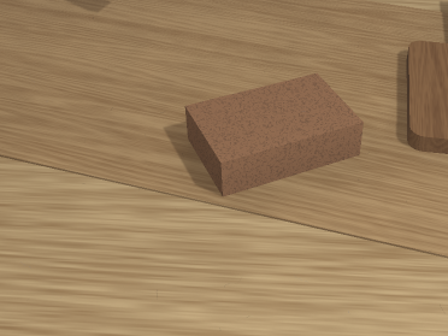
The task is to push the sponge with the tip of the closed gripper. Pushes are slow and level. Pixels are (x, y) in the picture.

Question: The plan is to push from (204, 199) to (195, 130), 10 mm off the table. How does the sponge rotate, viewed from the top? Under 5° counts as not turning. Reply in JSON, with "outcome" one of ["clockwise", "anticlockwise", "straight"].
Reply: {"outcome": "clockwise"}
